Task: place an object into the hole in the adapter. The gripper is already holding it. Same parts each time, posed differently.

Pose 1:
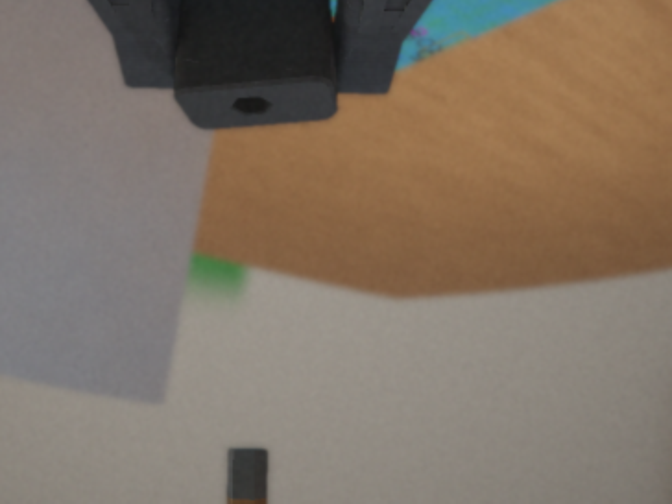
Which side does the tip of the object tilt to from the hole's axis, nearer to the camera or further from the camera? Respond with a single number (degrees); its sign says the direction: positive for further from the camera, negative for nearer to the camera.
0.0
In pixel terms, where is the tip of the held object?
(247, 448)
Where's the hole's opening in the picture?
(251, 106)
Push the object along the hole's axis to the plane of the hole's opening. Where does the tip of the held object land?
(251, 106)

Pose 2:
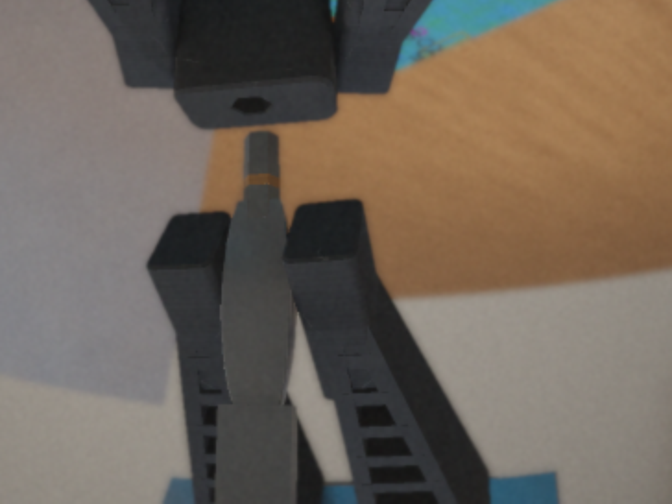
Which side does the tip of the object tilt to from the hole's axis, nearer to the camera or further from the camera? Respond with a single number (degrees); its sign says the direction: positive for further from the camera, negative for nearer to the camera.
-0.3
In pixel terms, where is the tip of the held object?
(261, 136)
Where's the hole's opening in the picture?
(251, 106)
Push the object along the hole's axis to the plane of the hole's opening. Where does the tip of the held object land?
(261, 102)

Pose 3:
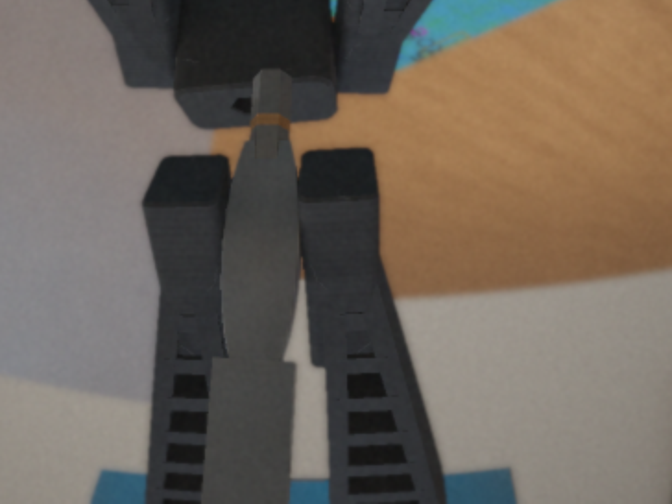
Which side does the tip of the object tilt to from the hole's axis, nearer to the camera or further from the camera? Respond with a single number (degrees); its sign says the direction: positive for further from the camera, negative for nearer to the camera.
-0.6
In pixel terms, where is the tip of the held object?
(272, 77)
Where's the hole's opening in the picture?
(251, 106)
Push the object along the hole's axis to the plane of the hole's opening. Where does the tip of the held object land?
(272, 75)

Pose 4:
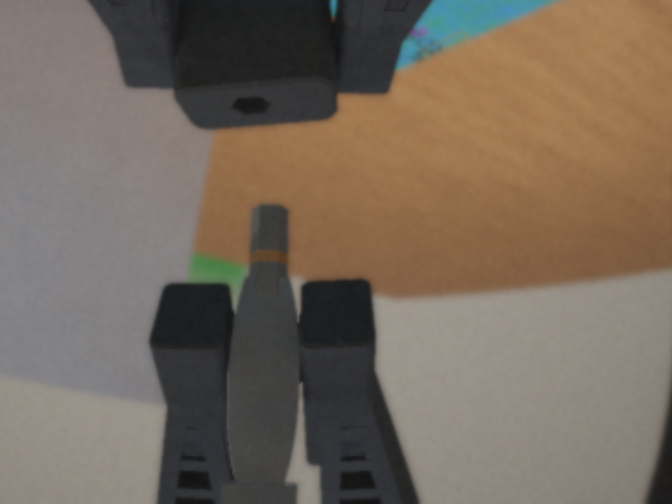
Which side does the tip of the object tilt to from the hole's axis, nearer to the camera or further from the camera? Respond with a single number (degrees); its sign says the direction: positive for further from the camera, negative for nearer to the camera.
1.0
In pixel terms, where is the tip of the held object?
(270, 208)
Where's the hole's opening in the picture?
(251, 106)
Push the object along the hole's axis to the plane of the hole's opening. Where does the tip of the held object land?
(269, 106)

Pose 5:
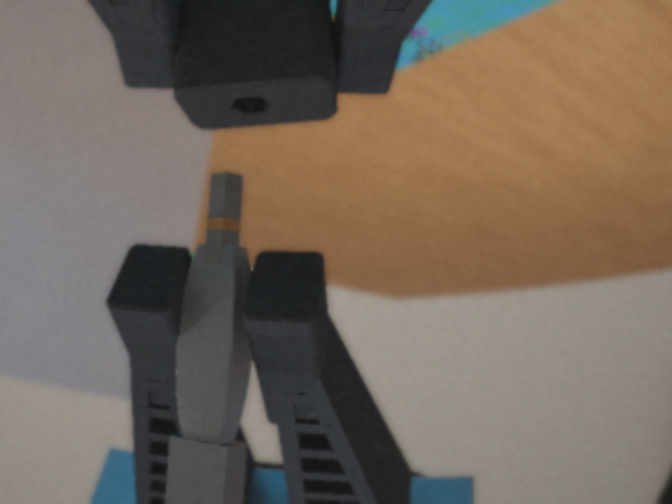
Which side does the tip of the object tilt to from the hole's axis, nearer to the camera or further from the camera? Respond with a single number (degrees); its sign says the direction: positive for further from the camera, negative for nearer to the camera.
-7.5
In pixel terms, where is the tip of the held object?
(227, 175)
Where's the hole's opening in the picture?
(251, 106)
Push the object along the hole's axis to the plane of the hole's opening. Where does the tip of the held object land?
(229, 107)

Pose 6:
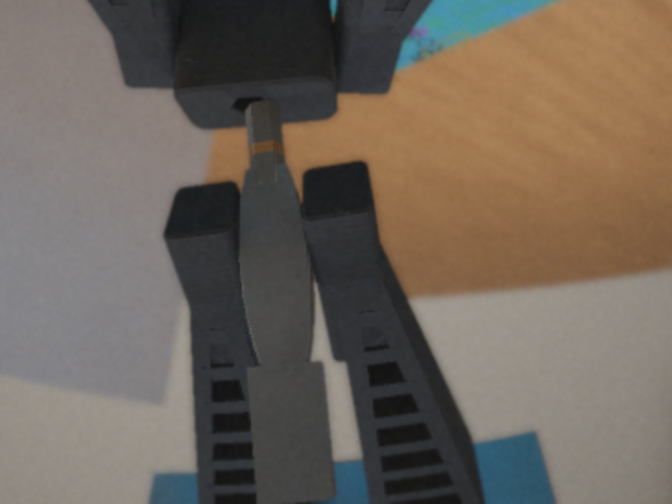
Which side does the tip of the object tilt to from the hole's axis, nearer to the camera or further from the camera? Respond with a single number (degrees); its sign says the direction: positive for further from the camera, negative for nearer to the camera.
0.9
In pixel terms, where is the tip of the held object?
(262, 107)
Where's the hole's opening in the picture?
(251, 106)
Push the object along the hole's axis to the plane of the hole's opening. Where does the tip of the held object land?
(262, 105)

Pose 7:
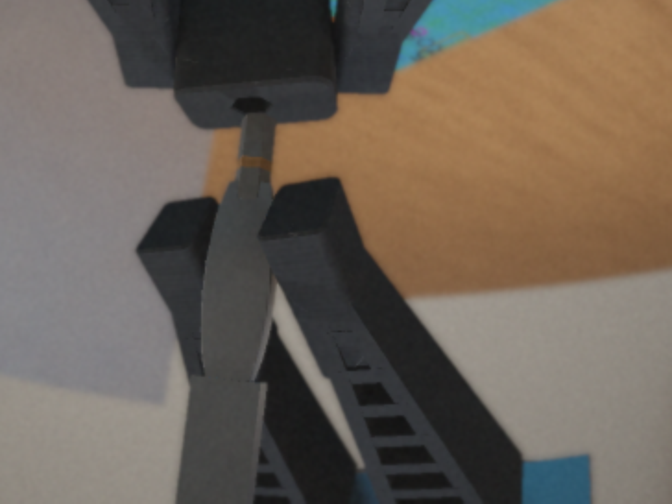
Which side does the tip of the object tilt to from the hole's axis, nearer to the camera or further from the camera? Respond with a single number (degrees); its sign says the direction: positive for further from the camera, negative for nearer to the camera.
-4.0
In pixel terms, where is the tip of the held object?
(259, 119)
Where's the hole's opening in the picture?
(251, 106)
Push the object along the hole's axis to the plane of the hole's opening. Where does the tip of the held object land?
(259, 105)

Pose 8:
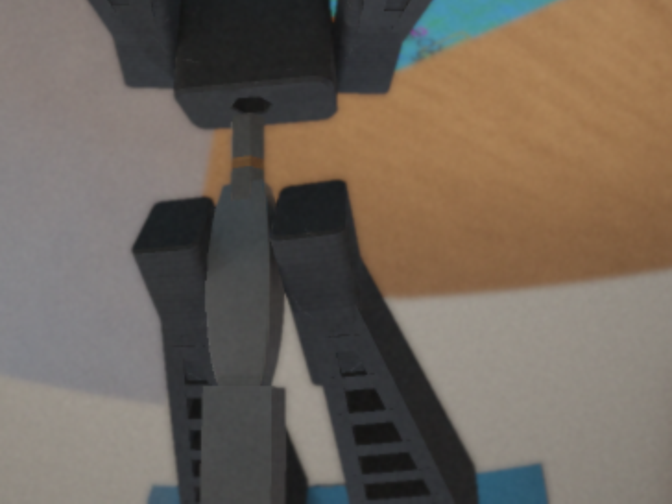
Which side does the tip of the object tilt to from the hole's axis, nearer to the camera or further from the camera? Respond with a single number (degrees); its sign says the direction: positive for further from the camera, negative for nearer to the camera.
0.0
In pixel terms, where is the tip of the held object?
(248, 120)
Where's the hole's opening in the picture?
(251, 106)
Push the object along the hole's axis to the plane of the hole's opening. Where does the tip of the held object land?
(248, 100)
